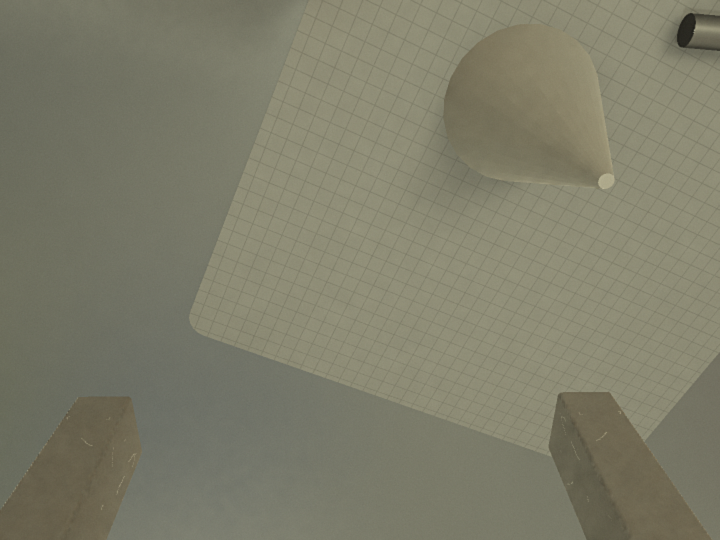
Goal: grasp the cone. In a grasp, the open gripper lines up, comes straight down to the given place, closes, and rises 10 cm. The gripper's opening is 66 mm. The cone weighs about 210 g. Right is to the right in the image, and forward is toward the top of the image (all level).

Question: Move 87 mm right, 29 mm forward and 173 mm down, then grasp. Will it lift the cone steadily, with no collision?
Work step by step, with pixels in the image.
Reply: Open fingertips: (484, 60) and (654, 60)
Their height above the table: 82 mm
Way in: clear.
Between the pads: nothing. They close 15 mm to the side of it.
Answer: No.

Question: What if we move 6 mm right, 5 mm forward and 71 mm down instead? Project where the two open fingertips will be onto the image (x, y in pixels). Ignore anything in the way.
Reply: (239, 222) and (496, 221)
